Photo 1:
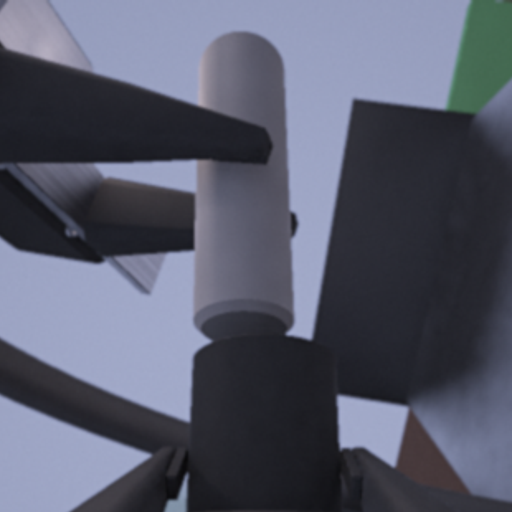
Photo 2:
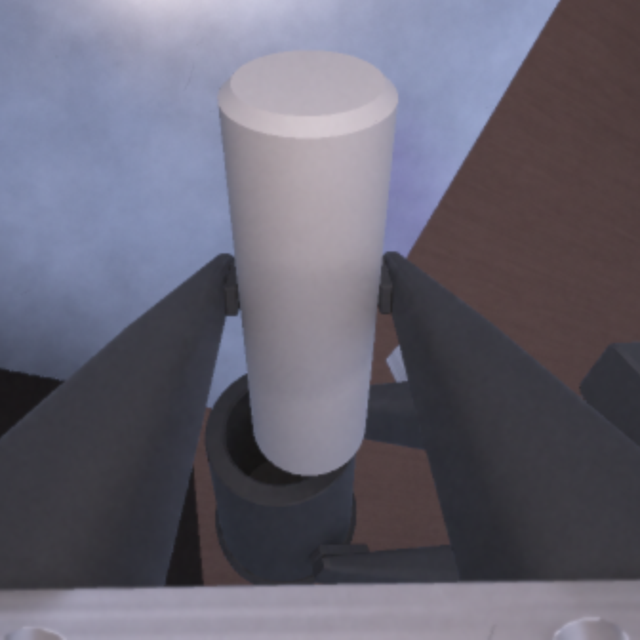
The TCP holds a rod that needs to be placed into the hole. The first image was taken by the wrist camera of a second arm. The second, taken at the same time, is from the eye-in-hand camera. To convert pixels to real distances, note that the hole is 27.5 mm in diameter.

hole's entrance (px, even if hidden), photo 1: [264, 361]
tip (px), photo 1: [244, 330]
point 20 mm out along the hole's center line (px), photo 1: [264, 293]
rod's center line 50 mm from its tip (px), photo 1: [242, 168]
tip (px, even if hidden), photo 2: [309, 423]
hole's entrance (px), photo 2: [281, 426]
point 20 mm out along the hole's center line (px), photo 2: [278, 374]
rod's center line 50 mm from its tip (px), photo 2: [308, 268]
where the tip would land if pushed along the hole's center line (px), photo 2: [309, 439]
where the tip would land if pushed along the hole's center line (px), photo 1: [243, 353]
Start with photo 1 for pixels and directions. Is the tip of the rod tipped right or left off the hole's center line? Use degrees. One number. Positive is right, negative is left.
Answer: +1
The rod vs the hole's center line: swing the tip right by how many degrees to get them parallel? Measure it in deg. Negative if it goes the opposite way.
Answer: -1
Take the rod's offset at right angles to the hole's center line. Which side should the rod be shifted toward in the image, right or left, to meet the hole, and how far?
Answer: Right, 5.3 mm
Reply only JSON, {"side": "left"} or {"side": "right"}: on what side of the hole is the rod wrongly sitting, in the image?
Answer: {"side": "left"}
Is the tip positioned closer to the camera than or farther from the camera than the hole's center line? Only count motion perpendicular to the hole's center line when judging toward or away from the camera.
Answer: closer
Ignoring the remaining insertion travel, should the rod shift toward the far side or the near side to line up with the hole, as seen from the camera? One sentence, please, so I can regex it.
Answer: It should shift toward the far side.
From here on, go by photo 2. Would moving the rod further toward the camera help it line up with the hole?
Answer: No
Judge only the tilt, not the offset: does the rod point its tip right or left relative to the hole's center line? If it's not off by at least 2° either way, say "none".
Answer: none
